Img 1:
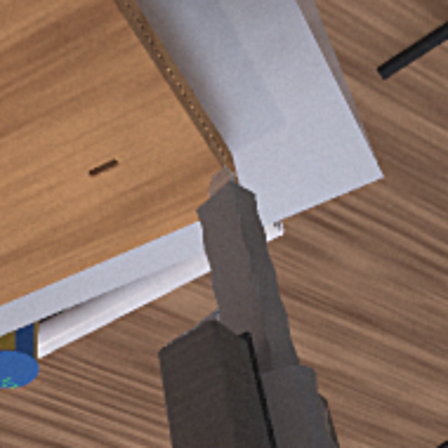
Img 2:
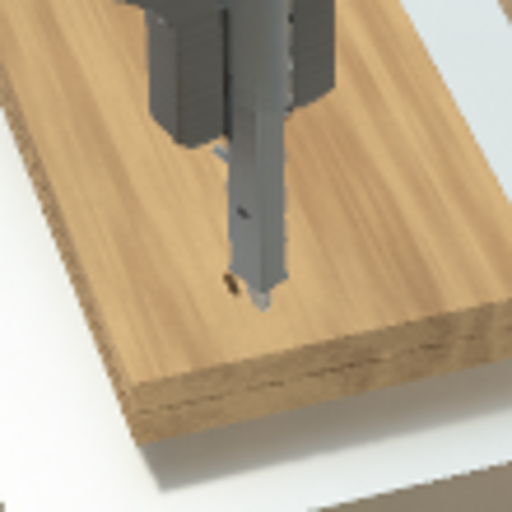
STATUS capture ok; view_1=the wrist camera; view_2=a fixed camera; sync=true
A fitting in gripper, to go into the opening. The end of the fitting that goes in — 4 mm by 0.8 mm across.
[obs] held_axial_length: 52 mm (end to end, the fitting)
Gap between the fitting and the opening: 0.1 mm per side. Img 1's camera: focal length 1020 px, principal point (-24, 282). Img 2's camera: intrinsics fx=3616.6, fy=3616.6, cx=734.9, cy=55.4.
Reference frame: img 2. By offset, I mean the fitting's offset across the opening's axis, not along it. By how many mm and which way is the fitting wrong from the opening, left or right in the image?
3.1 mm right
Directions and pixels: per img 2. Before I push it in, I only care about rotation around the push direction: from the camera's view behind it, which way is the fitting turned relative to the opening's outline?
Counterclockwise
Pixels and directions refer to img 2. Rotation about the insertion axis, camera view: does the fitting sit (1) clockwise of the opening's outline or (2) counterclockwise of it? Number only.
2
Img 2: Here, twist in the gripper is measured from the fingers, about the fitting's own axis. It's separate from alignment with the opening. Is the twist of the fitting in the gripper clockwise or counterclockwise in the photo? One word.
counterclockwise
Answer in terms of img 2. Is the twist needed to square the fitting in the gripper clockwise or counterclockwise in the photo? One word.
clockwise
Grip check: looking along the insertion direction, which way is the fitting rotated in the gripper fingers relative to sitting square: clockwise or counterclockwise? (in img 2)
Counterclockwise
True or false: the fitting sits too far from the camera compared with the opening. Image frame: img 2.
False
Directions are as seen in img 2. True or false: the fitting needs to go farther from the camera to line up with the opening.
True
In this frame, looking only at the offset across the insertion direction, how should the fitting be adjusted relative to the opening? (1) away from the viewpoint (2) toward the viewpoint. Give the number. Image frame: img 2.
1
